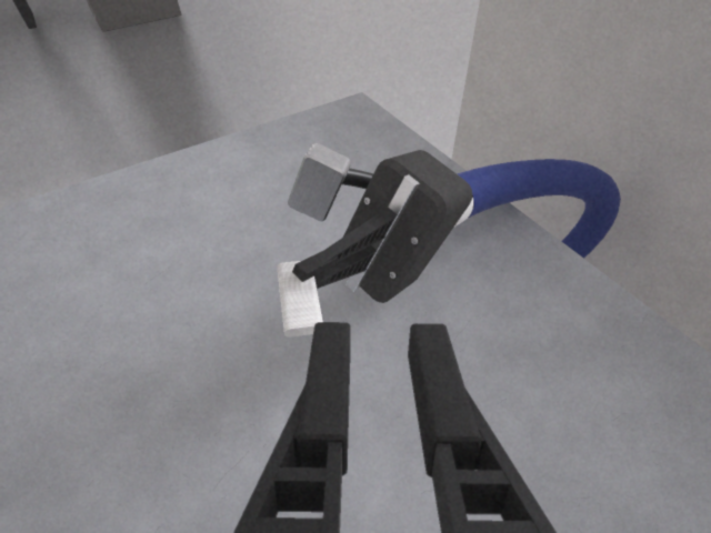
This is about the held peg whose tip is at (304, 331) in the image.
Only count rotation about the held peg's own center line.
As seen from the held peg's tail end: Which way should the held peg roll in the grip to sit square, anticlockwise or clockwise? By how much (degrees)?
18.4 degrees anticlockwise
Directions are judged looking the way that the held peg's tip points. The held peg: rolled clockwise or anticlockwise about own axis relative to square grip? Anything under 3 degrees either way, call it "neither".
clockwise
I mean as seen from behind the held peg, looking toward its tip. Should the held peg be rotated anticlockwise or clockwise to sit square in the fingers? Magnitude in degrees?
18.4 degrees anticlockwise
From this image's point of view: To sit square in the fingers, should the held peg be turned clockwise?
yes
